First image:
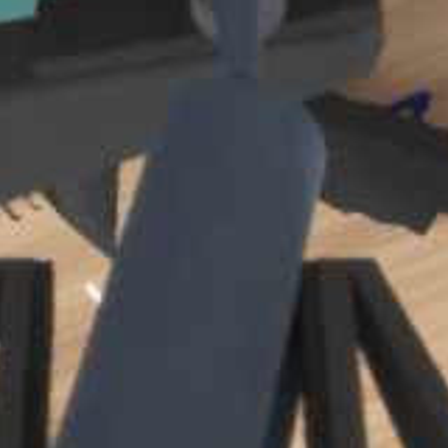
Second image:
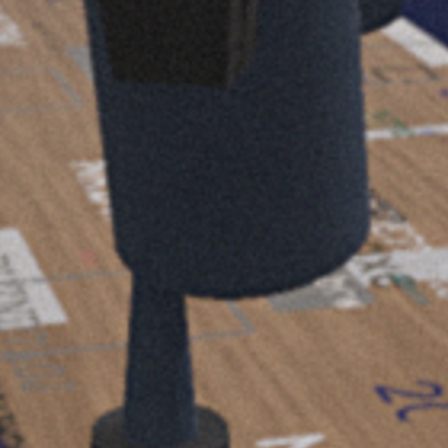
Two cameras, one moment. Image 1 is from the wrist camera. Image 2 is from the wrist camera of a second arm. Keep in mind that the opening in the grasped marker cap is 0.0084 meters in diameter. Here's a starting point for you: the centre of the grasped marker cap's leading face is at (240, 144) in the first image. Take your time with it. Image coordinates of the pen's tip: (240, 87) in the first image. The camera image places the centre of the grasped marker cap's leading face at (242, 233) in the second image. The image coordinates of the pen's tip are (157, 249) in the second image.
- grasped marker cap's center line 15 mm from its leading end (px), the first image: (201, 287)
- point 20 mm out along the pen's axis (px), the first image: (246, 292)
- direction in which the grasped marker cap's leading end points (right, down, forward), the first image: [0.19, -0.58, 0.79]
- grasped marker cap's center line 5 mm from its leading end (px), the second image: (233, 135)
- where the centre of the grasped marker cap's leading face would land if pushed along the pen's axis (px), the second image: (242, 256)
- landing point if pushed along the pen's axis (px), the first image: (240, 133)

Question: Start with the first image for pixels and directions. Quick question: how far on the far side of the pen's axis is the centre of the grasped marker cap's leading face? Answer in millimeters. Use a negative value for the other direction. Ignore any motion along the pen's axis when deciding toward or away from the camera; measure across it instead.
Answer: +4.0

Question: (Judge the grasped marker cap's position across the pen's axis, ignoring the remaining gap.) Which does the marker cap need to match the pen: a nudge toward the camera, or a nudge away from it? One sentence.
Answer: It needs a nudge toward the camera.

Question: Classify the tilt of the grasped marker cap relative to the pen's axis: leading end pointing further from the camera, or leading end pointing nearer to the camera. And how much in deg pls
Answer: further, 3 degrees

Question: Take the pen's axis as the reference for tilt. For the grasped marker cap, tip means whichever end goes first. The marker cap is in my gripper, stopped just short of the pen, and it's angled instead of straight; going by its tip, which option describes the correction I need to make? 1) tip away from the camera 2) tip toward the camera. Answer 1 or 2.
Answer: 2

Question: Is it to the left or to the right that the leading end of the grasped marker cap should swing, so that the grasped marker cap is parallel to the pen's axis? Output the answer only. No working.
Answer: left

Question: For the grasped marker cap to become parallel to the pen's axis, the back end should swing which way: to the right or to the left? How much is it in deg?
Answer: right, 10 degrees

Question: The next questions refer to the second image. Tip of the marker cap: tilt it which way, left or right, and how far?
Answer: 5° to the left

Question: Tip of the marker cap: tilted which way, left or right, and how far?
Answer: 5° to the right
